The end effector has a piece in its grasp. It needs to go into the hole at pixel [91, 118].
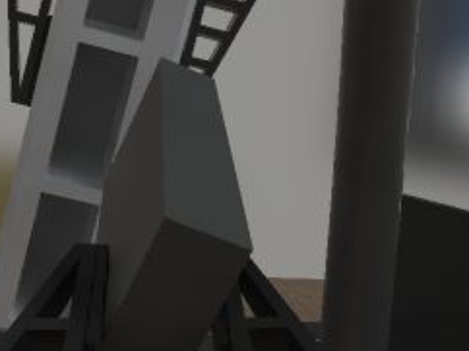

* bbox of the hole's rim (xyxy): [44, 41, 139, 191]

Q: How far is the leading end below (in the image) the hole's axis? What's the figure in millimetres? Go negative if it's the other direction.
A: -0.5

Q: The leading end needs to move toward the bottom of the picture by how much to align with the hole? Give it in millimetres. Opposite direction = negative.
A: 0.5
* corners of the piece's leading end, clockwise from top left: (160, 56), (214, 78), (155, 200), (104, 180)

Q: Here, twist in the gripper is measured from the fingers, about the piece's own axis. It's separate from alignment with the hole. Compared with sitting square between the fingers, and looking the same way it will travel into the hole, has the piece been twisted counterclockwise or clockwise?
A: clockwise

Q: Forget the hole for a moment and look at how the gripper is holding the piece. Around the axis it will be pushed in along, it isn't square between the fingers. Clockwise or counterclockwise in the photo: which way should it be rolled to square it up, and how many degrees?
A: counterclockwise, 24 degrees
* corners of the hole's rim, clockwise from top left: (78, 41), (139, 57), (104, 191), (44, 177)

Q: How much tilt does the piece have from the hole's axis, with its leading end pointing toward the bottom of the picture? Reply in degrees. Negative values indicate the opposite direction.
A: -11

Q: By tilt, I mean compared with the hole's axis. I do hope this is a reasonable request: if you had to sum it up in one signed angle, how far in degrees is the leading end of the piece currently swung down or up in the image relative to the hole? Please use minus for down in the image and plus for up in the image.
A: +11°

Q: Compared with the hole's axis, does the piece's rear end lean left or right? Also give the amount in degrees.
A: left, 4 degrees

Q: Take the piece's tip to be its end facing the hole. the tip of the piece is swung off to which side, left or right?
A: right
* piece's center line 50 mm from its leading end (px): (158, 219)

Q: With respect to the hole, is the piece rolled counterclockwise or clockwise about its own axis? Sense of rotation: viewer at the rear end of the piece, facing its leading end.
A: clockwise

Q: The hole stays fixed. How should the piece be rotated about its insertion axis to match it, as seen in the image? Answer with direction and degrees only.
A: counterclockwise 8 degrees
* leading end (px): (158, 131)
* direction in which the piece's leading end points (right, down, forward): [-0.01, -0.36, 0.93]

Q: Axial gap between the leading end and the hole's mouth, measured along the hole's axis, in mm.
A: Unclear from nearly end-on: roughly 7 to 32 mm. A look from the side would help.
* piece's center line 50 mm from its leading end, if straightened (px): (174, 179)
